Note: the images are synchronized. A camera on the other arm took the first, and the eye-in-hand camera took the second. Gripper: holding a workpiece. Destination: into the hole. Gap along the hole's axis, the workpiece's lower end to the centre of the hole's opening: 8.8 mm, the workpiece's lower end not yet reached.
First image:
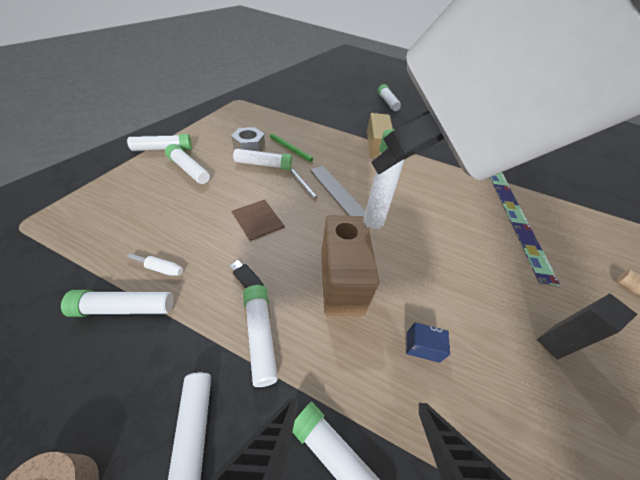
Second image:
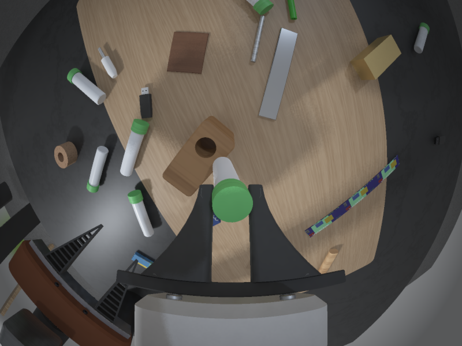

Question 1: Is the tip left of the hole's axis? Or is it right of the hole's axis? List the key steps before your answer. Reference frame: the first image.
Tip at (373,223), hole at (346,231)
Gap along the axis ≈ 8.8 mm
Pushed straight in, it lands at (370,231)
Its miss has a component of 23.2 px right
Scale that way ≈ 1.42 px/mm
Offset = 23.2 / 1.42 = 16.3 mm
Answer: right
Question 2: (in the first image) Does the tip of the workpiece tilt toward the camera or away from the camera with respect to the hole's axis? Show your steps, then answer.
Tip at (373,223)
30 mm back along its center line: (384,185)
If it were straight, that would be at (384,189)
The difference has a component of 4.3 px away from the camera
At about 0.99 px/mm, that's 4.3 / 0.99 = 4.3 mm
Its tail end leans asin(4.3 / 30) = 8° that way, so its tip points toward the camera
Answer: toward
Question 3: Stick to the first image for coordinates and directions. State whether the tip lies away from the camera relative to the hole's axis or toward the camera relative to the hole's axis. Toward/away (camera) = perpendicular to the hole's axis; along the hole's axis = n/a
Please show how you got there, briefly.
The first image: tip at (373,223), hole at (346,231)
The second image: tip at (222,165), hole at (205,147)
Let g be the gap along the axis, d the offset away from the first image's camera, and s the offset to the right in the first image
s ≈ 16.4 mm
In the first image it looks 9.1 mm out along the axis: 0.69 g + 0.72 d - 0.04 s = 9.1
In the second image it looks 6.3 mm out along the axis: 0.29 g - 0.82 d + 0.49 s = 6.3
Solving: g = 8.7 mm, d = 5.2 mm
Answer: away
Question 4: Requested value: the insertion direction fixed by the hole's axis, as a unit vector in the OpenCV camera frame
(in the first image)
[-0.08, 0.65, 0.76]
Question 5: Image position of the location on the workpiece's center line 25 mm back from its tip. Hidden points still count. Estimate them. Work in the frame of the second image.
(225,177)
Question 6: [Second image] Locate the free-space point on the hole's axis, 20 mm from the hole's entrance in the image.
(201,155)
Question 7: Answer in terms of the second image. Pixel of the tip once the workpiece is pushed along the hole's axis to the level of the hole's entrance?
(222,161)
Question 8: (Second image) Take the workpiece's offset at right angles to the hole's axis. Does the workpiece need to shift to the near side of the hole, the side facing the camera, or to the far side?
near
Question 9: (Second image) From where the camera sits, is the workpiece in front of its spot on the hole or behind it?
behind
